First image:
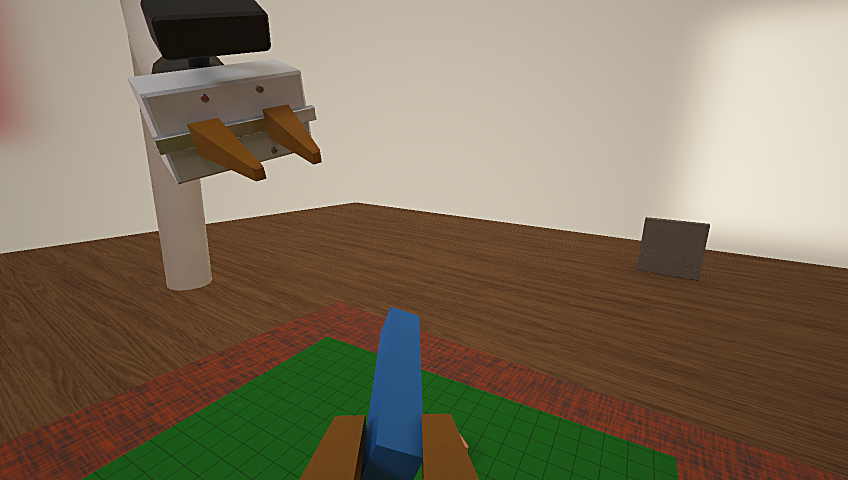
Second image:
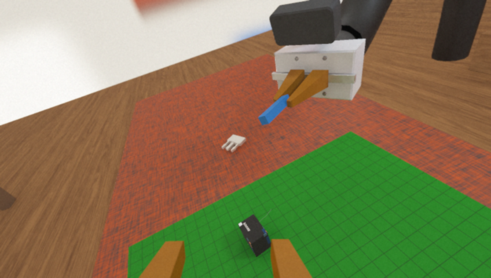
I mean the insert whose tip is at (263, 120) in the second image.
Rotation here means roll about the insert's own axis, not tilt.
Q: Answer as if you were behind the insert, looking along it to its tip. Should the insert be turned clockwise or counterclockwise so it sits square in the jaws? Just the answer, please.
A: counterclockwise

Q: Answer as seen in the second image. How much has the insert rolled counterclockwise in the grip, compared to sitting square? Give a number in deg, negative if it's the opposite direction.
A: 21

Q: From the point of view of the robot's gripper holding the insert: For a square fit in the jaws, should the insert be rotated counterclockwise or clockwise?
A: counterclockwise
